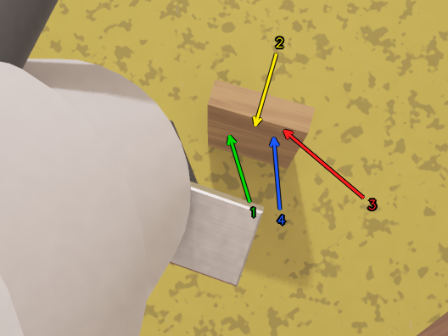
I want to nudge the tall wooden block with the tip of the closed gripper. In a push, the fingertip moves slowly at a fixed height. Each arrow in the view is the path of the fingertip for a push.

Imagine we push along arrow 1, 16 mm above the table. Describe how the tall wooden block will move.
It slides, and turns clockwise by about 25° (seen from above).
